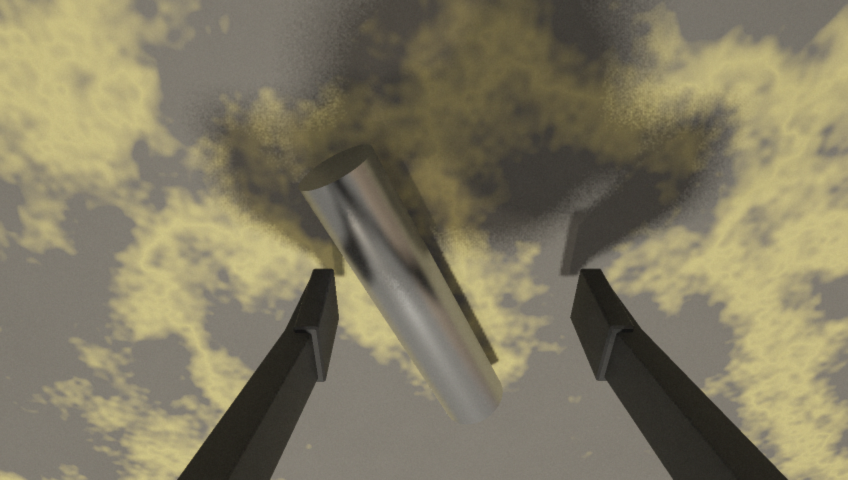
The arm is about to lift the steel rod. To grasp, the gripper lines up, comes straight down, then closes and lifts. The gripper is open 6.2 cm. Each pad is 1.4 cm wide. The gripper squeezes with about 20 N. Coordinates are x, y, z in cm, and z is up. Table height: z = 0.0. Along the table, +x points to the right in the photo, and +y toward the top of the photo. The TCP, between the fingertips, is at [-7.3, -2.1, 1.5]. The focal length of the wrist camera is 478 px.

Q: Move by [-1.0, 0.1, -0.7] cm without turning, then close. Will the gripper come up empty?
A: No
